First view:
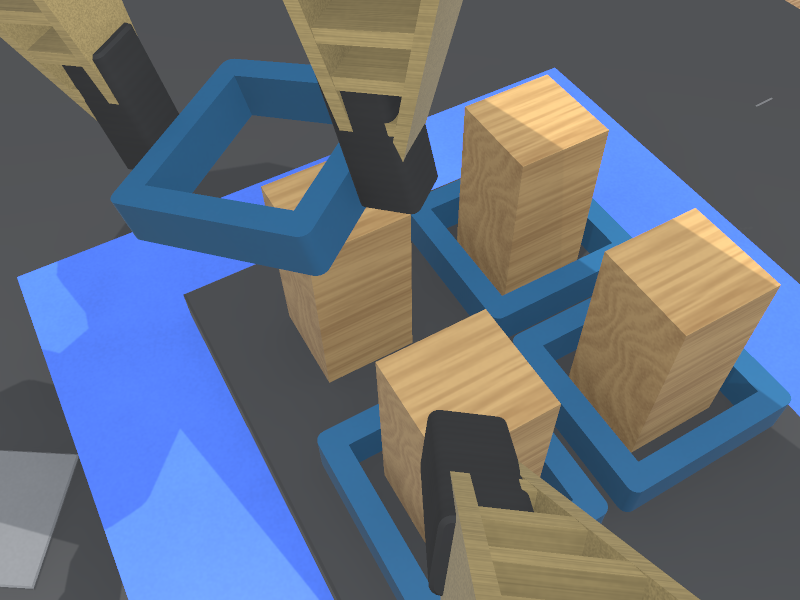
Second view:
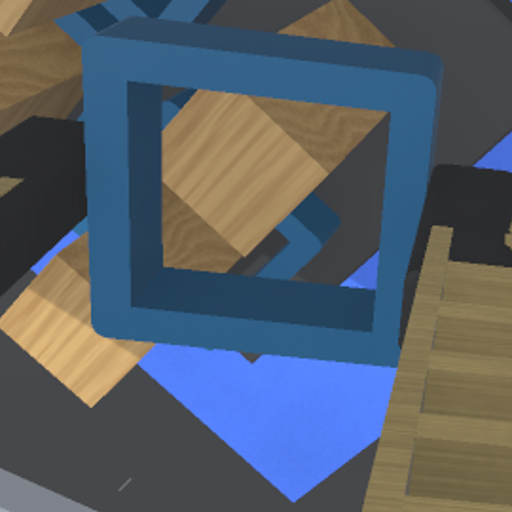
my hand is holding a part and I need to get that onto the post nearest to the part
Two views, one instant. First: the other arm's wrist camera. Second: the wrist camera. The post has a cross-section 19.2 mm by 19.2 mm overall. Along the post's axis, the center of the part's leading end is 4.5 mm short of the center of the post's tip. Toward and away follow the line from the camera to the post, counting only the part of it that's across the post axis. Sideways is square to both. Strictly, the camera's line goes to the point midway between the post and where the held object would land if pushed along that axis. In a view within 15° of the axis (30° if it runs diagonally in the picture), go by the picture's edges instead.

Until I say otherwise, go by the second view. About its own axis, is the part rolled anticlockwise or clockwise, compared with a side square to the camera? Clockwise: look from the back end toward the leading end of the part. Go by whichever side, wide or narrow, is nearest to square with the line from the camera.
Anticlockwise
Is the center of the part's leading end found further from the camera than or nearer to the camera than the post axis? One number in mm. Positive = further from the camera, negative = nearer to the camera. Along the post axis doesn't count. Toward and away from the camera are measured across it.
-7.6
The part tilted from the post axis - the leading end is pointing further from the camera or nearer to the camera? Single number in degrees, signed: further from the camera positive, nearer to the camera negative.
9.4
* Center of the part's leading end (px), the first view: (279, 176)
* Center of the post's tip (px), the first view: (334, 200)
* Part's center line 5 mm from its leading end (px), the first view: (269, 154)
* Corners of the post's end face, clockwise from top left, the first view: (260, 186), (358, 148), (410, 214), (308, 258)
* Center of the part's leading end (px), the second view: (278, 179)
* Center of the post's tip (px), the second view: (231, 166)
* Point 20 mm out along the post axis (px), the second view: (132, 246)
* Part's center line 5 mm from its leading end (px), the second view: (266, 197)
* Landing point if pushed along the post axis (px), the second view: (295, 163)
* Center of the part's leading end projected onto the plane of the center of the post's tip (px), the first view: (282, 195)
